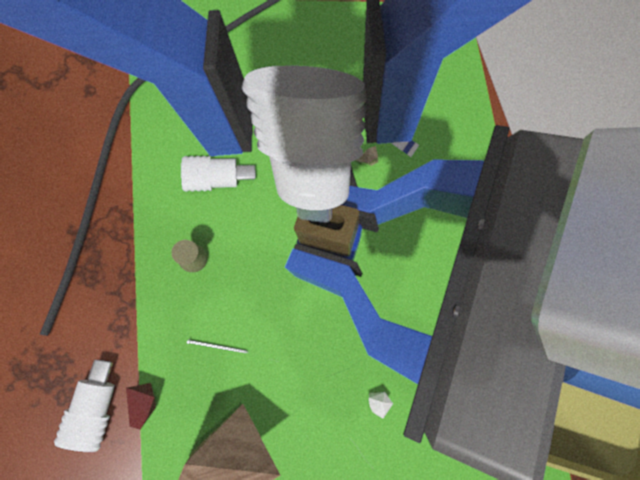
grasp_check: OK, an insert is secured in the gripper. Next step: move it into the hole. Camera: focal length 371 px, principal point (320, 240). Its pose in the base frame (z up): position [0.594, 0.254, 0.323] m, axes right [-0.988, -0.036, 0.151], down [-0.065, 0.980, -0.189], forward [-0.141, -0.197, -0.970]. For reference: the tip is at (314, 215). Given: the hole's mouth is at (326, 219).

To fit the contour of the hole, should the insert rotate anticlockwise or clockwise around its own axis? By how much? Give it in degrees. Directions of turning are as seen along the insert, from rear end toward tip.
Clockwise, 9°
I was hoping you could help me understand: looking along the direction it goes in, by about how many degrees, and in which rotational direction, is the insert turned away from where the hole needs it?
9° counterclockwise
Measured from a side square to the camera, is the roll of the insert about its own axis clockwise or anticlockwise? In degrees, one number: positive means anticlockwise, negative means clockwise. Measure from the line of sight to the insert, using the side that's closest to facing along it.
-13
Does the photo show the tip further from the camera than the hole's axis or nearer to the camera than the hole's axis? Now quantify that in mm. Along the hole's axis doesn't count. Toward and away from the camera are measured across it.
Nearer, 0.7 mm
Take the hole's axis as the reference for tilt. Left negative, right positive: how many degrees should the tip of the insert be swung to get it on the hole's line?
5°
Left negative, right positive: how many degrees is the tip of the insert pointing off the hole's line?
-5°
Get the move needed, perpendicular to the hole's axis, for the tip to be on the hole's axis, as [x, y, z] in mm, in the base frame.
[-3.6, -1.6, 0.7]
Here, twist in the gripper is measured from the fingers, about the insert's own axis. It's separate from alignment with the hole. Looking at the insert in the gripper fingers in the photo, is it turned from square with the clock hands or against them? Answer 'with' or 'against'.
with
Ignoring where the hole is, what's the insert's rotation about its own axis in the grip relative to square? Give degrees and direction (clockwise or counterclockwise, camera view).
10° clockwise
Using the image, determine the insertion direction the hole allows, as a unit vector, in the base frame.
[-0.24, 0.12, -0.96]
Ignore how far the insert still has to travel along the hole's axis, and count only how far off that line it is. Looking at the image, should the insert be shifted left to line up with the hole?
No
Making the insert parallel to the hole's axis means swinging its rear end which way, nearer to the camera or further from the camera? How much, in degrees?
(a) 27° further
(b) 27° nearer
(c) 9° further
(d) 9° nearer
d
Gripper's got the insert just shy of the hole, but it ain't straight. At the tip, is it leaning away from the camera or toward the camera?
Toward
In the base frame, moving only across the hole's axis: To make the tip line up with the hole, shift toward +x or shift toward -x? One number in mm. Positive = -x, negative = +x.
3.6
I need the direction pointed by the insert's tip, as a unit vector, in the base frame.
[-0.18, 0.29, -0.94]
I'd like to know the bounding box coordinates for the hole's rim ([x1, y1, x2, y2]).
[307, 209, 344, 230]
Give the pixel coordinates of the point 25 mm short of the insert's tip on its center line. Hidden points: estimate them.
(311, 172)
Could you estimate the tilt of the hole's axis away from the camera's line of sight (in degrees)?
22°
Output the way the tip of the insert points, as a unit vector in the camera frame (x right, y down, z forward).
[0.03, 0.47, 0.88]
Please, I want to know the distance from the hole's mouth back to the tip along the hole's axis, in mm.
8.5 mm
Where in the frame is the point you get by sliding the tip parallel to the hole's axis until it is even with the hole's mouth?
(316, 223)
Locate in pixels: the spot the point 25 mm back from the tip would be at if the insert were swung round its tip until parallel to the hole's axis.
(306, 184)
